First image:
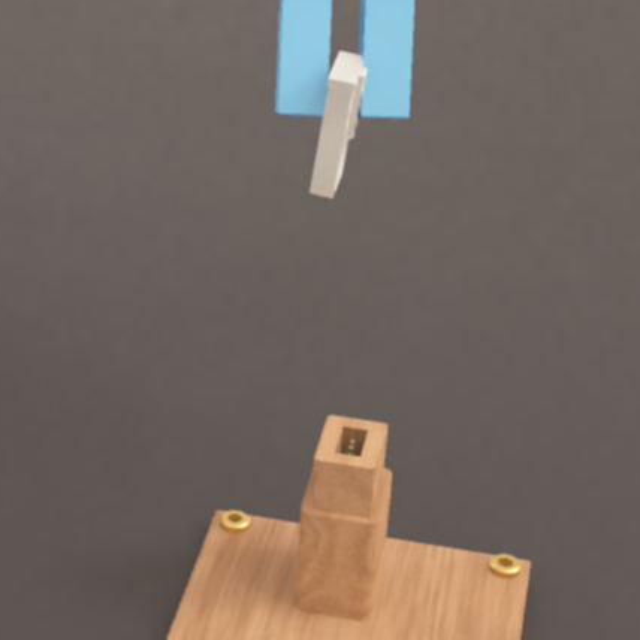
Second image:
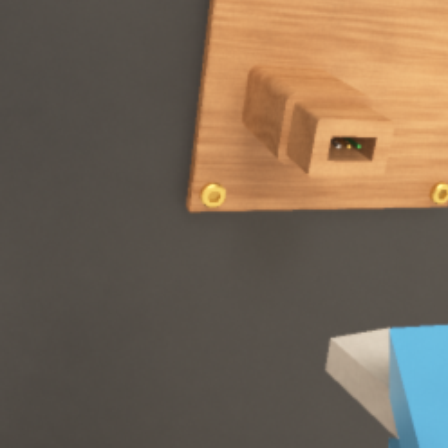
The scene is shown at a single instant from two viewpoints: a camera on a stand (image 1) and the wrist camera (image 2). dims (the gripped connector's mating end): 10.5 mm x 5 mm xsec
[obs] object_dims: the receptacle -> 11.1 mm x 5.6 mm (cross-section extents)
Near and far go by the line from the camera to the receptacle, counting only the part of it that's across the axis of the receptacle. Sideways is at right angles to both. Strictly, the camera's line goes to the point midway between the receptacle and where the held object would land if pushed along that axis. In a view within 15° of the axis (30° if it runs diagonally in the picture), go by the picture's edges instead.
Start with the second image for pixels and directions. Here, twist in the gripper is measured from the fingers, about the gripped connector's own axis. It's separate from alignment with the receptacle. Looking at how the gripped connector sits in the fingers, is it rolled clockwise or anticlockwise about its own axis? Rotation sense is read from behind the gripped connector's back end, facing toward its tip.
Clockwise
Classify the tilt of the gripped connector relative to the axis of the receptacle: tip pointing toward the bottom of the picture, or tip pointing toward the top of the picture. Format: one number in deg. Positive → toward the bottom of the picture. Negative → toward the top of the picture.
9
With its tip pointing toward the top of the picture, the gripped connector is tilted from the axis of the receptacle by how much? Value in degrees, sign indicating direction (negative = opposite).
-9
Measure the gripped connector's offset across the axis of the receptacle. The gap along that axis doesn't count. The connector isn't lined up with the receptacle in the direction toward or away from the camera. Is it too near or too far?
Too near
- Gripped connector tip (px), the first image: x=325, y=184
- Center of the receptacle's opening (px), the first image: x=351, y=441
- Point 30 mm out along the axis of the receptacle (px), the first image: x=362, y=319
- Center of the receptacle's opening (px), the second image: x=352, y=149
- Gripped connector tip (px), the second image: x=356, y=347
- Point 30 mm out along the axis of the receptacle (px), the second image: x=430, y=208
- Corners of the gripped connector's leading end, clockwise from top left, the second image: x=329, y=337, x=388, y=327, x=382, y=357, x=324, y=369
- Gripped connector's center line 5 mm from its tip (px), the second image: x=378, y=365
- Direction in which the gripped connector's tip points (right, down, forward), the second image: [-0.49, -0.27, 0.83]
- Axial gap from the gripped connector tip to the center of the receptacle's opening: 49.2 mm
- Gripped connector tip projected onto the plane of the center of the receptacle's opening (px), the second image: x=246, y=204
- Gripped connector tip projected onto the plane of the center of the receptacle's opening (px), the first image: x=310, y=381
